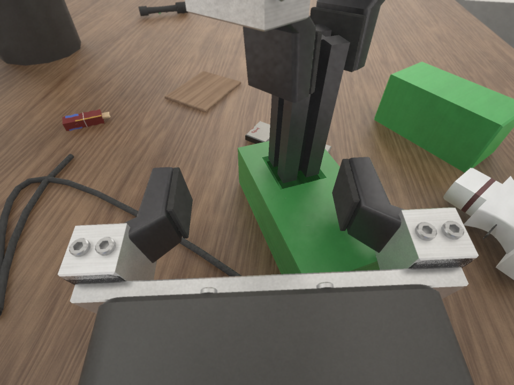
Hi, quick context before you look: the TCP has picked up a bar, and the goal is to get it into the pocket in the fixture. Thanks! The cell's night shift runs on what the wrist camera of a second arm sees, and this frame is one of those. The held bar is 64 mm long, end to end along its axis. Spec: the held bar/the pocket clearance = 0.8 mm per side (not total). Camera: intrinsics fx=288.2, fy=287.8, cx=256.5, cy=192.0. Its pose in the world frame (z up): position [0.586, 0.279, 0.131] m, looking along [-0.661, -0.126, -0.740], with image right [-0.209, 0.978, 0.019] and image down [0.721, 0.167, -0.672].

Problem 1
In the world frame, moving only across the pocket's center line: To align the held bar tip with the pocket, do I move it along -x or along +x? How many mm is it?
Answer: +x, 0.6 mm
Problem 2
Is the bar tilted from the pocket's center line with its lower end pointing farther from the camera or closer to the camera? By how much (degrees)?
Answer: Farther, 0.1°
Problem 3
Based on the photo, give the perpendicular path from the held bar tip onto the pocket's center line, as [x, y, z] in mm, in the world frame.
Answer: [0.6, 0.4, 0.0]
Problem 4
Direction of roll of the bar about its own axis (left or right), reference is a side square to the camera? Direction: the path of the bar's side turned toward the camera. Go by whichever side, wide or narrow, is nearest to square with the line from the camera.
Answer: Right
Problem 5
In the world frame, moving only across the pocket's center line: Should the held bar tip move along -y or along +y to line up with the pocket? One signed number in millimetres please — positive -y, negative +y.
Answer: -0.4
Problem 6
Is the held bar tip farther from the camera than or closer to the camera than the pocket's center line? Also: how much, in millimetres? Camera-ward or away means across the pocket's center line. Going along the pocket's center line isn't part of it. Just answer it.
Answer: Farther, 0.6 mm
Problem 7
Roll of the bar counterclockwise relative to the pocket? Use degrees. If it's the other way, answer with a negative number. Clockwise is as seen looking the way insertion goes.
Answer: 0.0
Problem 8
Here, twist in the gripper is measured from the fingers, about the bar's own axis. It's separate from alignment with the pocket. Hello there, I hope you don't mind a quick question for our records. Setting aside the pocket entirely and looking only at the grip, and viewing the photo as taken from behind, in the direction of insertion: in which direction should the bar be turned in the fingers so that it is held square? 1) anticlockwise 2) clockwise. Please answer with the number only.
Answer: 1
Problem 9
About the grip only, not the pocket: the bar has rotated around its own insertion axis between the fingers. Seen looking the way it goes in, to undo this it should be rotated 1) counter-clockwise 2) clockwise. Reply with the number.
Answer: 1
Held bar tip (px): (292,166)
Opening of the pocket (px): (293,167)
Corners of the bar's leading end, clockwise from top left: (268,158), (301,150), (318,174), (283,183)
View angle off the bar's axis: 48.0°
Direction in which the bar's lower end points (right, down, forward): [-0.01, 0.67, 0.74]
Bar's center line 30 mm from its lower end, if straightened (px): (300,116)
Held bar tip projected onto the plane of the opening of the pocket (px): (292,166)
